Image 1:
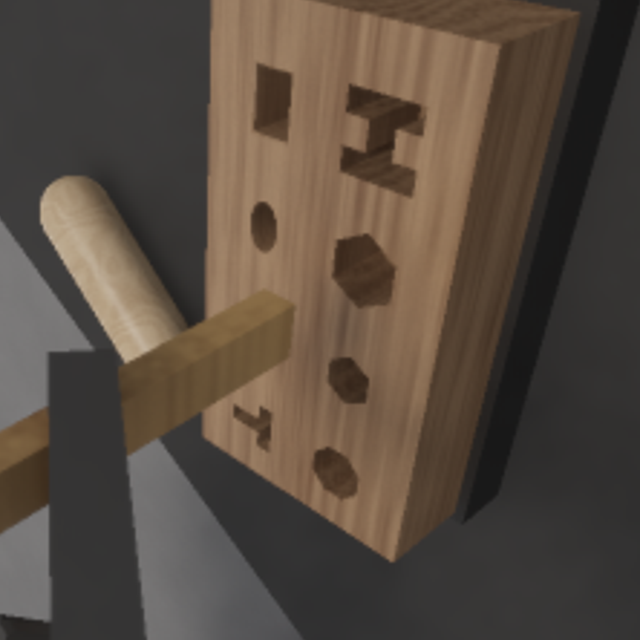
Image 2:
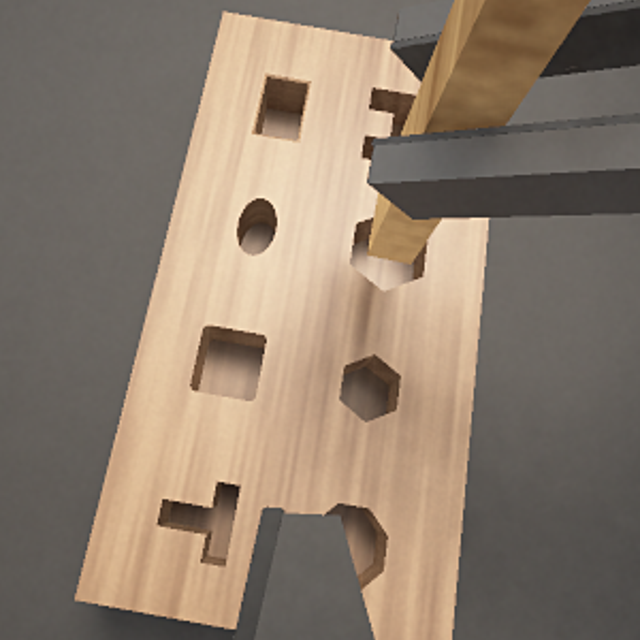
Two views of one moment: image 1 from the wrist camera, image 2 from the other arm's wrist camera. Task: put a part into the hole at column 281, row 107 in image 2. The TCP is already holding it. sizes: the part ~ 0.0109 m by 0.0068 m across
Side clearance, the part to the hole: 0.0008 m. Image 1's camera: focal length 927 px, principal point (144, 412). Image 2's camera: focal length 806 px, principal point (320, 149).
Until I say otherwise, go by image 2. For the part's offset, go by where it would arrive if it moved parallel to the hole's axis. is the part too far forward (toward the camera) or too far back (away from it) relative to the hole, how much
too far forward, 27 mm

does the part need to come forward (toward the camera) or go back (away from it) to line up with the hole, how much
back, 27 mm

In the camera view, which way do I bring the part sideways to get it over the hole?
To the left
